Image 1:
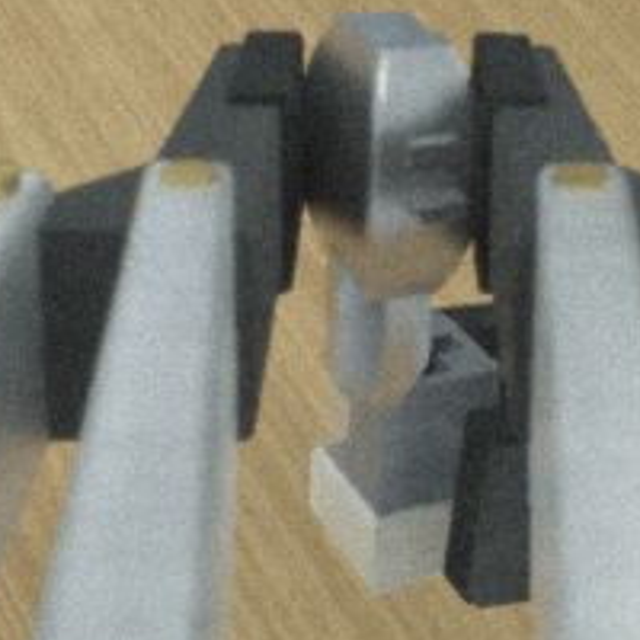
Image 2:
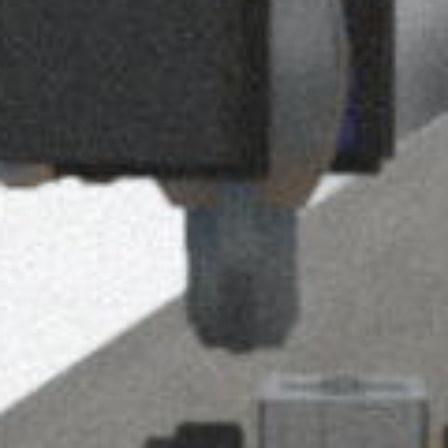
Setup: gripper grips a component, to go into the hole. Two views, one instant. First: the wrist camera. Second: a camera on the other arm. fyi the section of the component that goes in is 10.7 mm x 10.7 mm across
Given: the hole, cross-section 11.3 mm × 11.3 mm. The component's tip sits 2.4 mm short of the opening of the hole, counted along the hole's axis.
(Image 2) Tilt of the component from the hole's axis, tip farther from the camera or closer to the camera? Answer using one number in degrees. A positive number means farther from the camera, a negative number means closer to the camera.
+2
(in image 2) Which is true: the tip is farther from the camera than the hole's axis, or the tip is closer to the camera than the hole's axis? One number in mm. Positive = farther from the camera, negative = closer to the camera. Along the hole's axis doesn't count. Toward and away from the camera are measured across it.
+9
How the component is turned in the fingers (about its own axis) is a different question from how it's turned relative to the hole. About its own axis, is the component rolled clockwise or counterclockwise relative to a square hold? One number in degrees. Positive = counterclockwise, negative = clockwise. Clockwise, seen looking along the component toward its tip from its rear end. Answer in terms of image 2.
+24
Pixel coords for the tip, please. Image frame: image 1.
[375, 389]
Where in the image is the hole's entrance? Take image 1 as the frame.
[412, 351]
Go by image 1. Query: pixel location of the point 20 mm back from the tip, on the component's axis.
[383, 212]
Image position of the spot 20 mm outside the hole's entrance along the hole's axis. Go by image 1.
[415, 187]
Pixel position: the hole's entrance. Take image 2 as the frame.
[343, 386]
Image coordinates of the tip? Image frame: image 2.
[243, 347]
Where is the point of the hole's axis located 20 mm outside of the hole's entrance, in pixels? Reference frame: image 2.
[343, 163]
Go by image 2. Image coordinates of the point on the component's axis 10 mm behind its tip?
[241, 243]
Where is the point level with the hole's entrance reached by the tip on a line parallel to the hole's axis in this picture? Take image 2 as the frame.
[243, 372]
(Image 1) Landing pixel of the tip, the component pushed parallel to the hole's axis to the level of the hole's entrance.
[374, 409]
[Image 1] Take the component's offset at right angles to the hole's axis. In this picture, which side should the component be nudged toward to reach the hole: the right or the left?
It should be nudged toward the right.
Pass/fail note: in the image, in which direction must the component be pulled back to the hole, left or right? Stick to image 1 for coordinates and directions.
Right
